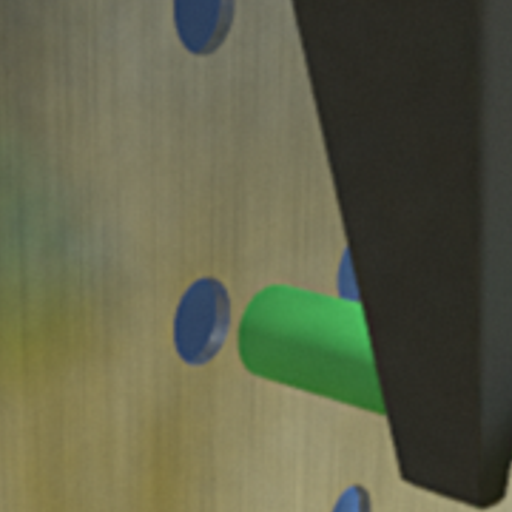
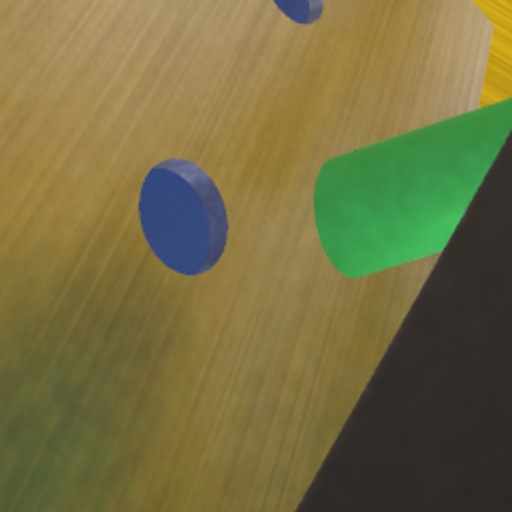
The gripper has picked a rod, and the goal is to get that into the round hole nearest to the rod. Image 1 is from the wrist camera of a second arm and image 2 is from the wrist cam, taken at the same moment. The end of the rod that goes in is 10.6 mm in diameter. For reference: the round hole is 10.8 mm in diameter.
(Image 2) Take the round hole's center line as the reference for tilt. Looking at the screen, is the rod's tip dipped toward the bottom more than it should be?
No
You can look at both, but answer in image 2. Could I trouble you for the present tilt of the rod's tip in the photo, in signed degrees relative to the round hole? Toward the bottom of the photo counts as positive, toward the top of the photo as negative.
-7°
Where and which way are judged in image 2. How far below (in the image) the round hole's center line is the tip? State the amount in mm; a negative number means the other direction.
6.5
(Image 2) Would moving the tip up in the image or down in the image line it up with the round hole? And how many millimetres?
6.5 mm up
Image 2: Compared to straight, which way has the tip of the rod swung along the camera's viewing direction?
Toward the camera
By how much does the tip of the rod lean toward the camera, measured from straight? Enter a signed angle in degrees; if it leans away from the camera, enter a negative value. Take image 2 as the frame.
4°
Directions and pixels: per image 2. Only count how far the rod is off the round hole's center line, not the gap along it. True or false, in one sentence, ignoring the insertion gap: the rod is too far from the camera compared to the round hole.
True, it is too far from the camera.
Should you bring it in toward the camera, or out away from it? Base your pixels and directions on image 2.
In toward the camera
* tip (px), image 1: (272, 331)
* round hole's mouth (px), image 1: (202, 321)
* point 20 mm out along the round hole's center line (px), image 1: (340, 352)
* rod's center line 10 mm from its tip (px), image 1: (338, 349)
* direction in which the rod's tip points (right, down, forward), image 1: [-0.64, -0.26, 0.72]
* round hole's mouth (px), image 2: (185, 215)
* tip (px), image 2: (347, 215)
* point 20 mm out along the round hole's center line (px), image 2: (360, 126)
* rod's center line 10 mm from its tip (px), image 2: (447, 183)
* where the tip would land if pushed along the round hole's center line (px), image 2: (216, 279)
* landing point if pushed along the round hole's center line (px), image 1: (170, 308)
